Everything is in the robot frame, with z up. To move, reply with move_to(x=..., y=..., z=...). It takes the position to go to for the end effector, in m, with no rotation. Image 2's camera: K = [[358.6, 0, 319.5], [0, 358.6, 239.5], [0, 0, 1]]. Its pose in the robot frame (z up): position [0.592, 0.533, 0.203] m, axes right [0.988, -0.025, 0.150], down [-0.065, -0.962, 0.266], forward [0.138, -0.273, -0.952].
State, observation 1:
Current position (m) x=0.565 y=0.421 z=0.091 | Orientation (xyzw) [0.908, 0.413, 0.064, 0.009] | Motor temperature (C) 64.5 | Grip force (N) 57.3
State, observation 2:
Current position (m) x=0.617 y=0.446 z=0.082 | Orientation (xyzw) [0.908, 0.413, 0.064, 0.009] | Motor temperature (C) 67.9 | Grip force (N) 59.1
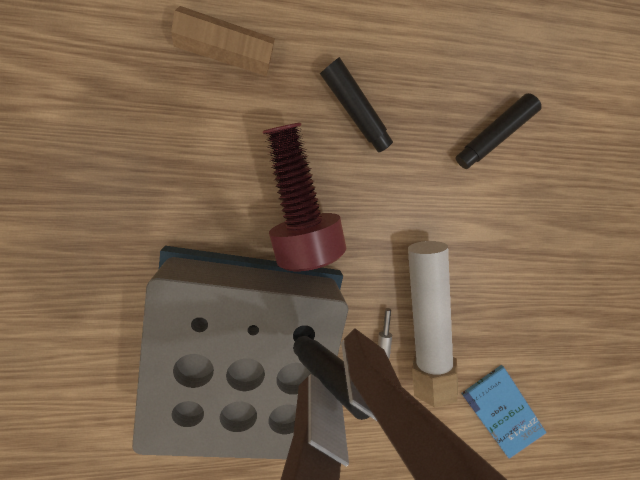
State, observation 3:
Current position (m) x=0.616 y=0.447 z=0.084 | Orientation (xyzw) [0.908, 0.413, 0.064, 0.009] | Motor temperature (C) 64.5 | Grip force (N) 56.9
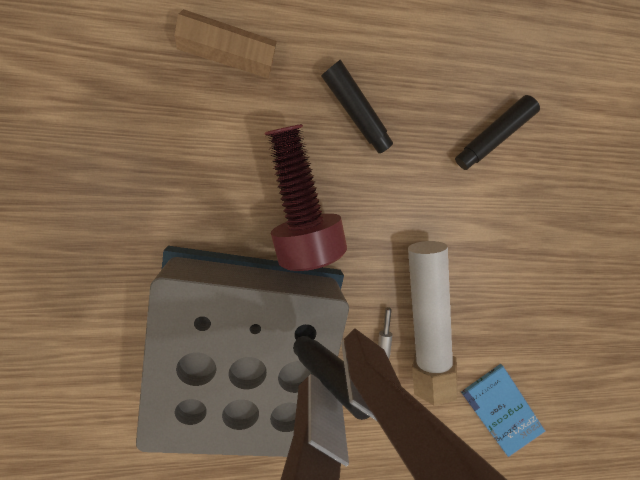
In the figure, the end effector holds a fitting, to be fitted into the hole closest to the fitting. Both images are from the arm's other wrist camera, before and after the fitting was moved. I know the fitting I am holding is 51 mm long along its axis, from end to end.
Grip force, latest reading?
56.9 N
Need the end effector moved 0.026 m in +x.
move_to(x=0.642, y=0.447, z=0.084)
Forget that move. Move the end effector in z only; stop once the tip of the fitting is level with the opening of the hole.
move_to(x=0.616, y=0.447, z=0.069)
